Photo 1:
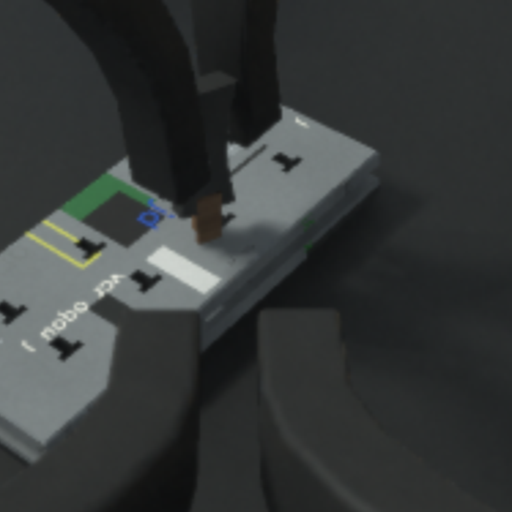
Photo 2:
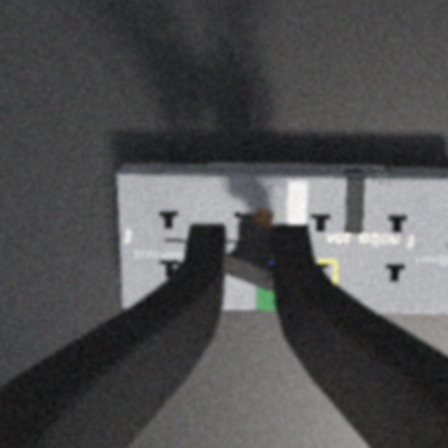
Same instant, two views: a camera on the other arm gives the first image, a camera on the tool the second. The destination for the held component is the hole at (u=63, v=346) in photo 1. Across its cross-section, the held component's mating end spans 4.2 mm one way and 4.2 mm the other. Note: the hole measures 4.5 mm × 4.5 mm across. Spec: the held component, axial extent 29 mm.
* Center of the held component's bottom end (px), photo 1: (203, 234)
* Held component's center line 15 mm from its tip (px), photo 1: (203, 159)
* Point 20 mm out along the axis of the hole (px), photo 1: (46, 249)
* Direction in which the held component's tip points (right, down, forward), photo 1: [-0.01, 0.82, 0.58]
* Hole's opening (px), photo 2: (397, 224)
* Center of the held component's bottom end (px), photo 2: (263, 218)
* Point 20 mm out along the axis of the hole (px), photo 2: (412, 261)
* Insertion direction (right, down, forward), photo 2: [0.04, -0.24, 0.97]
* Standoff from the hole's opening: 0.3 mm
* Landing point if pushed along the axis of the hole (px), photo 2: (263, 217)
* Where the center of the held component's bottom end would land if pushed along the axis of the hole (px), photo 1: (204, 235)
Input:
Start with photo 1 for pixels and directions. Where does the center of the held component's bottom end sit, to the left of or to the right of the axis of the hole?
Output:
Right
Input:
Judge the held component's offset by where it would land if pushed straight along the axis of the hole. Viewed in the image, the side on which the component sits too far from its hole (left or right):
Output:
Right
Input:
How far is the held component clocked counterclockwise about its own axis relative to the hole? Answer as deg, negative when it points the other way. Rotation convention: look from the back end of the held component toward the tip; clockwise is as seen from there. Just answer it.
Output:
-20
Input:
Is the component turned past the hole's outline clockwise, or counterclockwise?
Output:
clockwise
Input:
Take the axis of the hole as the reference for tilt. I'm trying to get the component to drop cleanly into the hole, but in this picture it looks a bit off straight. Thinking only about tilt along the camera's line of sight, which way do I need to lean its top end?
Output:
Toward the camera
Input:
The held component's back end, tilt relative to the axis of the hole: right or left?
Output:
Right
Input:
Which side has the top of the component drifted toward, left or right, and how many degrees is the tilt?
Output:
Right, 4°
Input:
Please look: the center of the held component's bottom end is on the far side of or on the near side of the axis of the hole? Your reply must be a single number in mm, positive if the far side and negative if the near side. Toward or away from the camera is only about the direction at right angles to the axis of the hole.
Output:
19.6
